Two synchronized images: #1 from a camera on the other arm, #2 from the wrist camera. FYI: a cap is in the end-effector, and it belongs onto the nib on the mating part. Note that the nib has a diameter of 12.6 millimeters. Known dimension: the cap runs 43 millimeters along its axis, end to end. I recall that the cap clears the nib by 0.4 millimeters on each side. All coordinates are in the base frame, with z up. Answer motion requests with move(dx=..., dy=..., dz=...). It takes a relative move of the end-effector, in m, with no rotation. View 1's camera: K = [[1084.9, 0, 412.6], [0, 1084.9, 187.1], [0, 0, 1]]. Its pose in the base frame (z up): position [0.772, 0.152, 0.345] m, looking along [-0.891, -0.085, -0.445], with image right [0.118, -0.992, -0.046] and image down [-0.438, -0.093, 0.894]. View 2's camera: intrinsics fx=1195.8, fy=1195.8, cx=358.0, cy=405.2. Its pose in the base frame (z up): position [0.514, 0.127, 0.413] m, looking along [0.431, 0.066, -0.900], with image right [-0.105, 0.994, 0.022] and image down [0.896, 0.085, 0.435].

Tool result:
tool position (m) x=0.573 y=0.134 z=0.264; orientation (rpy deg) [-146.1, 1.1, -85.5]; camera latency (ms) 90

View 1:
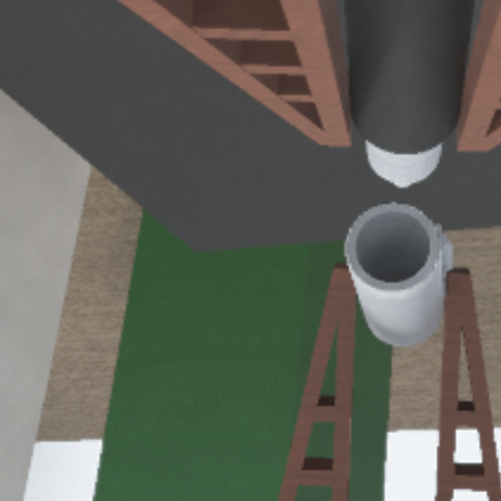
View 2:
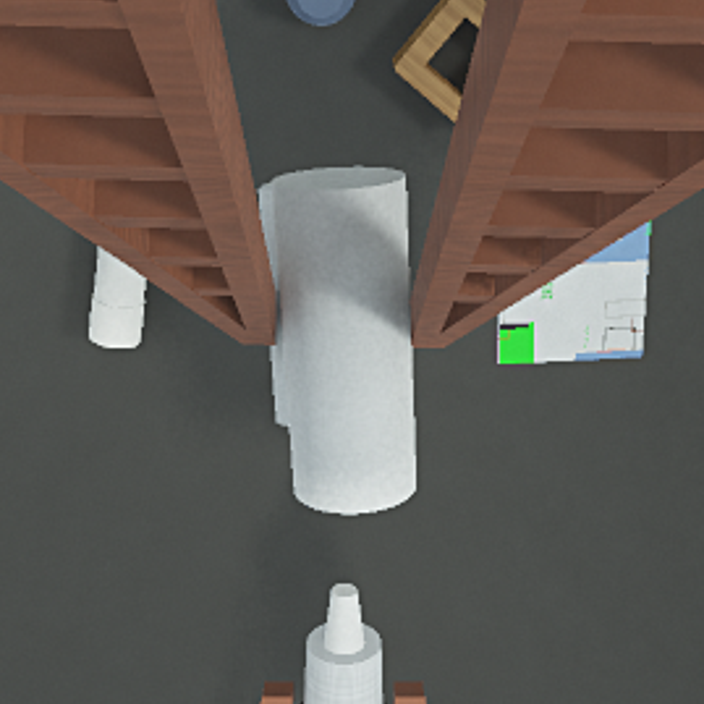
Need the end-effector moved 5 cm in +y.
move(dx=0.000, dy=0.050, dz=0.000)
